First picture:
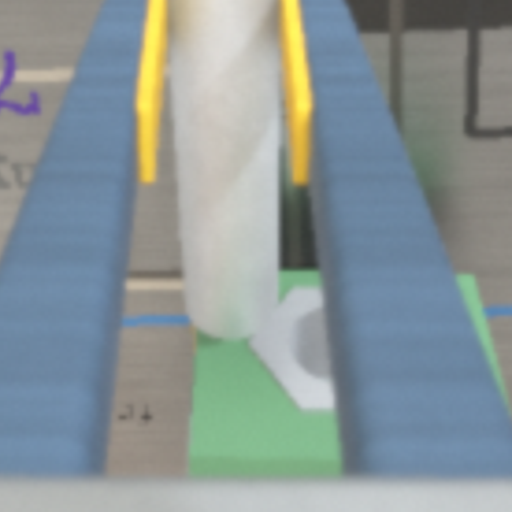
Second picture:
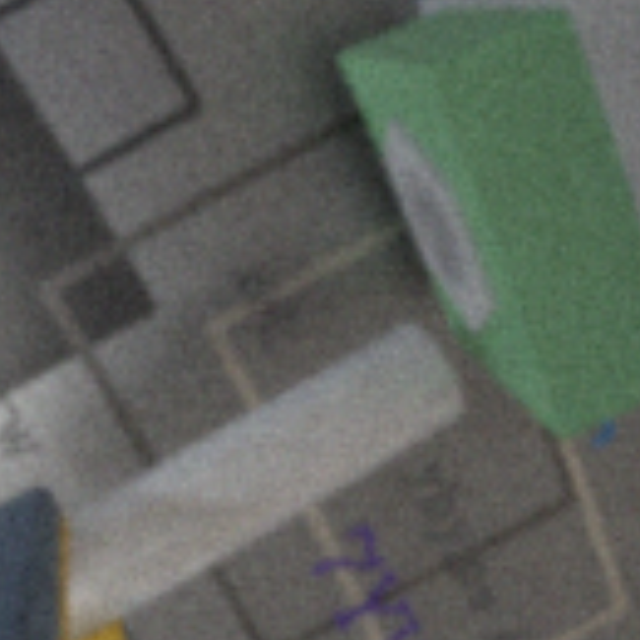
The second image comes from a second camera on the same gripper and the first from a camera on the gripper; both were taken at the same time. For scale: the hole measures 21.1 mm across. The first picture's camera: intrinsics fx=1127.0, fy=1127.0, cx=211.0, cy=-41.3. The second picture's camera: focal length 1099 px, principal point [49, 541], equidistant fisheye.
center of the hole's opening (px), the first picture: [346, 343]
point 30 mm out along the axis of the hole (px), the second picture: [256, 311]
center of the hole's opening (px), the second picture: [435, 229]
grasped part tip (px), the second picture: [431, 370]
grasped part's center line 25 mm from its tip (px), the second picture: [298, 448]
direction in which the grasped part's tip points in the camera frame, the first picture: [0.03, 0.82, 0.57]
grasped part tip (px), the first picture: [231, 299]
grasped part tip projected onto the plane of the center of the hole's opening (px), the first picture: [230, 336]

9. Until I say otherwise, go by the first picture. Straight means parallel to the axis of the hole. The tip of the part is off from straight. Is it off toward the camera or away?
away

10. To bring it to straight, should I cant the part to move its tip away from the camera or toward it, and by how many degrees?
Tip toward the camera, 11°
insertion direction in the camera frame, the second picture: [0.88, -0.41, -0.22]
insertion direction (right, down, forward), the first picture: [0.00, 0.92, 0.40]
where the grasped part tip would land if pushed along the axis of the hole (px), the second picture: [478, 348]
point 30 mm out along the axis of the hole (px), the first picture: [353, 207]

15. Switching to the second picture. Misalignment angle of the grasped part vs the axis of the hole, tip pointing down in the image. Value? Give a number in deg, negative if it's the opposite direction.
-5

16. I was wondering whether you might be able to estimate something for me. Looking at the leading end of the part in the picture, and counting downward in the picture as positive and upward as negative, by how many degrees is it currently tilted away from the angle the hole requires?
-5°
